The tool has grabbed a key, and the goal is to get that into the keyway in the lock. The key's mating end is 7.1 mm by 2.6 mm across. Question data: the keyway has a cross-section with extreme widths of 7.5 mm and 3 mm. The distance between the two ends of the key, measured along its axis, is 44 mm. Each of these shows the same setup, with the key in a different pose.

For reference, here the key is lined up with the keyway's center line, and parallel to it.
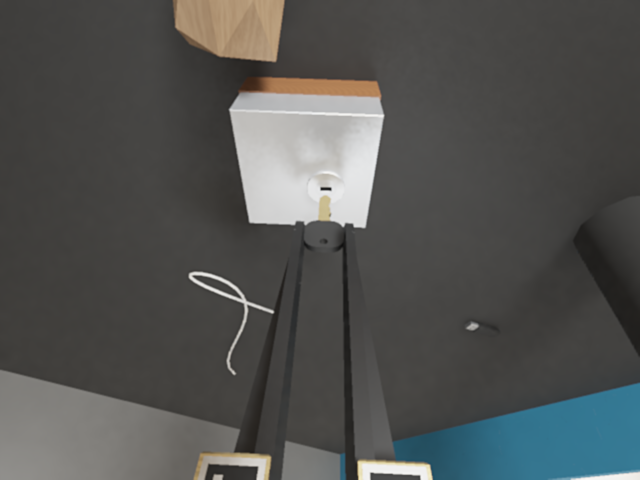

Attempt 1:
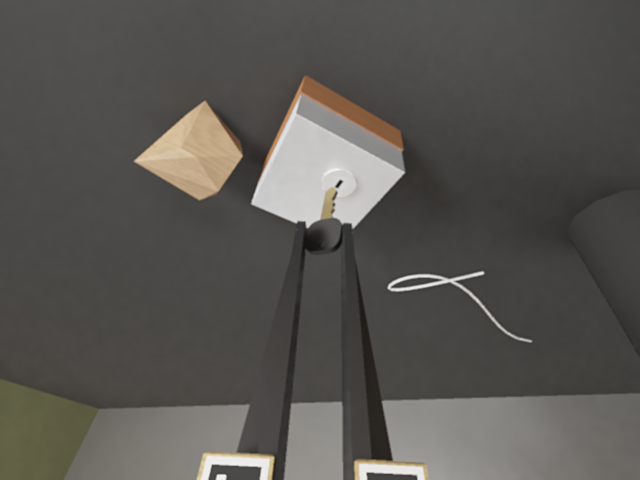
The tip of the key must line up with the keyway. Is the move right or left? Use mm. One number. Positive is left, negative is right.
-3.6

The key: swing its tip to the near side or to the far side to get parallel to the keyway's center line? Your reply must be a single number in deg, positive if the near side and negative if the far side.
-8

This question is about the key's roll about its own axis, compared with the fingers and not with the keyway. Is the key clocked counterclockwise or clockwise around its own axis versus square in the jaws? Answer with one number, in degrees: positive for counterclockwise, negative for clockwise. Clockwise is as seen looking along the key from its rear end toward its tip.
27

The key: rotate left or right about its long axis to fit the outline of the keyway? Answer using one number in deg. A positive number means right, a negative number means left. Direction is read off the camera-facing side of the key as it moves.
-37
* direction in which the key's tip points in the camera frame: [0.16, -0.82, 0.55]

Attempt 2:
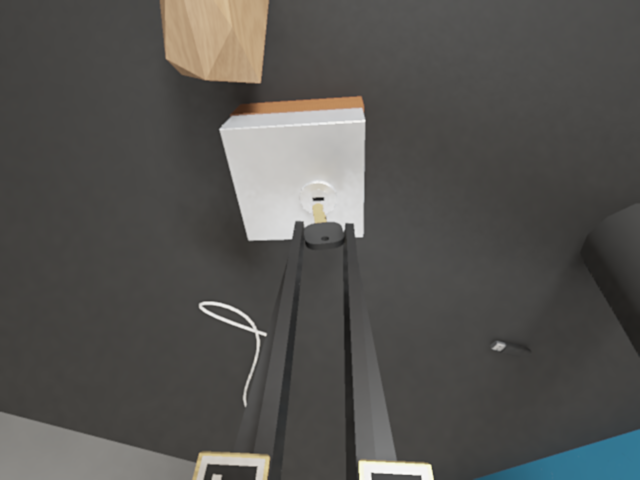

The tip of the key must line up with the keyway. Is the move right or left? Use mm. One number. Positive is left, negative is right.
-0.1

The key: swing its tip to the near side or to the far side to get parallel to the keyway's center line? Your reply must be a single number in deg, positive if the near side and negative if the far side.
4

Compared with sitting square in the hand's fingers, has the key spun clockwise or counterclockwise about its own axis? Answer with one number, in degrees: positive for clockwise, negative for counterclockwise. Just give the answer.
-6

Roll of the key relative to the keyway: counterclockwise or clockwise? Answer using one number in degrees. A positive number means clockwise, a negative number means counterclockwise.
0
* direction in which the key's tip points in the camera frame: [-0.10, -0.55, 0.83]

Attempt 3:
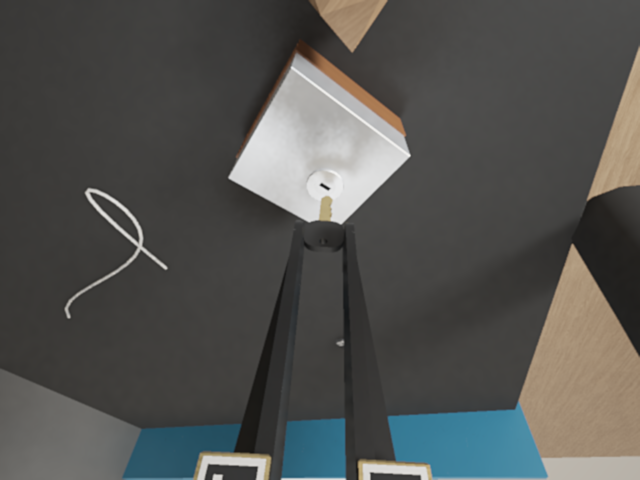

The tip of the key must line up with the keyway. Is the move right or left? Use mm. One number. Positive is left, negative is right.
1.7

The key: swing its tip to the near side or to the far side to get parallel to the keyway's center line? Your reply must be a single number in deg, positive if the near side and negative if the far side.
1

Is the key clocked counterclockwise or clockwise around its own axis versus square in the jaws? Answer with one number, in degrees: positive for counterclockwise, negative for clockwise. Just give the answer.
0

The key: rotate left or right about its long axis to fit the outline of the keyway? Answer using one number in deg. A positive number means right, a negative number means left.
33
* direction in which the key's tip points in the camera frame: [0.07, -0.68, 0.73]

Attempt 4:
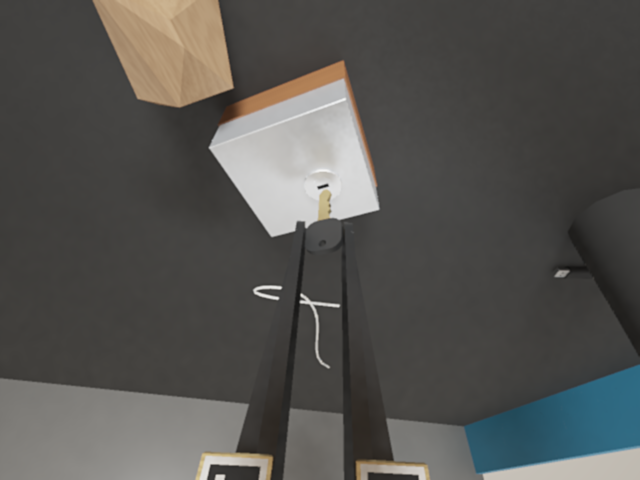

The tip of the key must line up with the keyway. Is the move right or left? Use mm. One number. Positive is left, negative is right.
1.8

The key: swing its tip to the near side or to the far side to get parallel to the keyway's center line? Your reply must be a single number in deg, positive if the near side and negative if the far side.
-5

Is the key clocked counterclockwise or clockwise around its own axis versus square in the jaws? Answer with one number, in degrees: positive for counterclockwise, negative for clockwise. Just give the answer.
22

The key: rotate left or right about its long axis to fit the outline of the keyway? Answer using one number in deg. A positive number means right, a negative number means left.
0
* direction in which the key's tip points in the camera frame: [0.04, -0.79, 0.61]

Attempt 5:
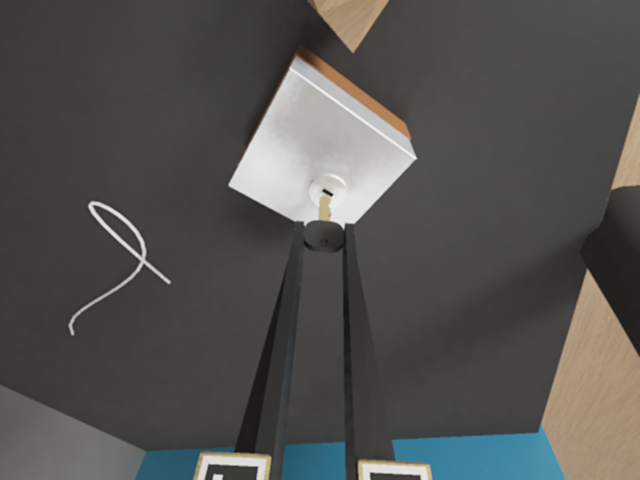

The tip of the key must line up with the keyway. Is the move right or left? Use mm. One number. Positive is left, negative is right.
-1.1

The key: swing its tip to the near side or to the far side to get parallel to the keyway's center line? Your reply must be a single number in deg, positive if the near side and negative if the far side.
-3

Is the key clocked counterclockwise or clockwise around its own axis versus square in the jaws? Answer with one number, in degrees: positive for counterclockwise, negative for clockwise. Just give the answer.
-4

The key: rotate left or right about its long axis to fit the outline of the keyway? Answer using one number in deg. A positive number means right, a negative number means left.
28
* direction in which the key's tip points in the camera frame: [0.04, -0.69, 0.72]

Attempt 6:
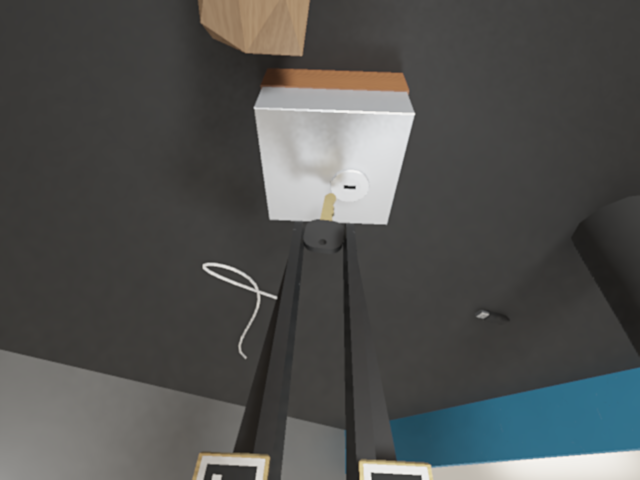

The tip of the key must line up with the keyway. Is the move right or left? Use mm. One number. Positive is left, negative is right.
-10.8

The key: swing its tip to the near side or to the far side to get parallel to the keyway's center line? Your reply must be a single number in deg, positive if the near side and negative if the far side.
1

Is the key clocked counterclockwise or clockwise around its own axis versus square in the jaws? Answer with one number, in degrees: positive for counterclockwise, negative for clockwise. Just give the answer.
0

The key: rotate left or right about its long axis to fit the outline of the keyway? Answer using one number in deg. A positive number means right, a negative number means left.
0
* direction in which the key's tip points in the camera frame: [0.14, -0.73, 0.67]

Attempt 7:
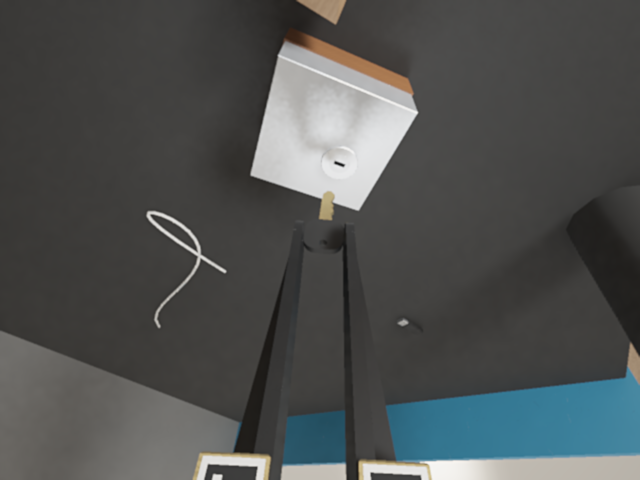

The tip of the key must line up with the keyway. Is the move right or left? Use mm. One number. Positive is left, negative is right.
-5.1

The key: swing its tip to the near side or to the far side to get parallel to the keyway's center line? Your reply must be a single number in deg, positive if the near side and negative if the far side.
-4

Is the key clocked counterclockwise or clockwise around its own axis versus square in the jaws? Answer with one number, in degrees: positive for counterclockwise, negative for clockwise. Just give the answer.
0

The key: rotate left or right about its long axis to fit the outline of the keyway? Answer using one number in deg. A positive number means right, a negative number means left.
19
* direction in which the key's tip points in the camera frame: [0.11, -0.76, 0.64]
